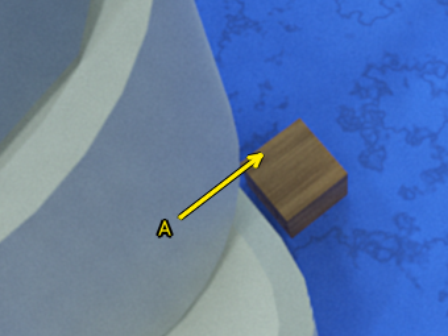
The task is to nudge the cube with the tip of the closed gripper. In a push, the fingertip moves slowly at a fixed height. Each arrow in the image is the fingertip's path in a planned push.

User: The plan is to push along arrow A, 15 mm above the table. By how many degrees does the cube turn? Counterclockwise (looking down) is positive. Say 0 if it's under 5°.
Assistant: -30

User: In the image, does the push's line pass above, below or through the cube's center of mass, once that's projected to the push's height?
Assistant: Above it

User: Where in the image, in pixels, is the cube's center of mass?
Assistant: [295, 179]

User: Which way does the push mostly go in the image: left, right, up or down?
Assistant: right

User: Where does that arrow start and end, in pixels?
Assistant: From [180, 217] to [260, 155]
